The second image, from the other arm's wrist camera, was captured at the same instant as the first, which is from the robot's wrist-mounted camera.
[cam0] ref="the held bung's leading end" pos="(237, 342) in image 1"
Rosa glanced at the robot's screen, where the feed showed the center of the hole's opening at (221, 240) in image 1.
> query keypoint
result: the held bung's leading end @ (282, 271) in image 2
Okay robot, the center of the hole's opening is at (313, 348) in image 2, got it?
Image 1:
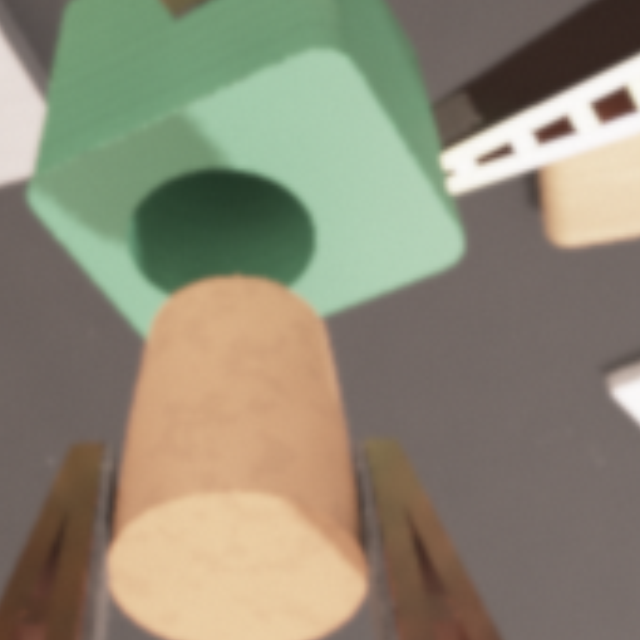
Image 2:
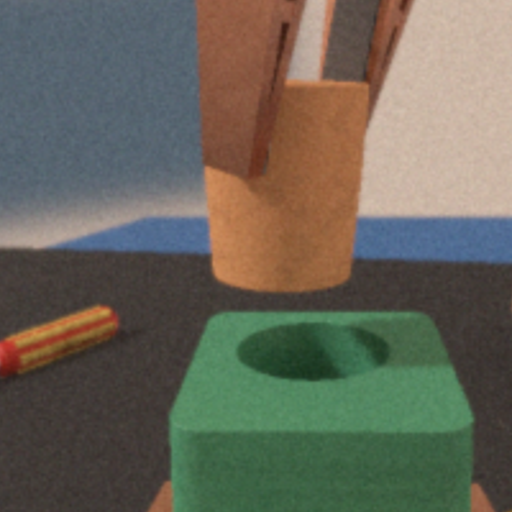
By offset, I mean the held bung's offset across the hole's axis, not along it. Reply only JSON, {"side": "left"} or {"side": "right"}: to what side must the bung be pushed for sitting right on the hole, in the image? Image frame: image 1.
{"side": "left"}
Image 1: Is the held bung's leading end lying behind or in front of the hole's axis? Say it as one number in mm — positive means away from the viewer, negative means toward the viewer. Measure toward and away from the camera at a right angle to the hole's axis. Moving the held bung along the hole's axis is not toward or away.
4.5
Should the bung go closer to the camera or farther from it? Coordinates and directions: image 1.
Closer
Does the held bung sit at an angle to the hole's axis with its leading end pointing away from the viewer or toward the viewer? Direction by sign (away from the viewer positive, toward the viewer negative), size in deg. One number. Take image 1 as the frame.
1
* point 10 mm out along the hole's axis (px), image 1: (221, 301)
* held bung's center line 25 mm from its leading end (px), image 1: (236, 538)
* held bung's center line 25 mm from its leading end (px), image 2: (285, 108)
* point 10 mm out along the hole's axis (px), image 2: (313, 286)
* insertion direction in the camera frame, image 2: [0.00, 0.99, 0.13]
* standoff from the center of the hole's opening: 12.1 mm
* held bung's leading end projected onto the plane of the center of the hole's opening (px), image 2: (282, 347)
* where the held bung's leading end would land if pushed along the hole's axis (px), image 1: (235, 267)
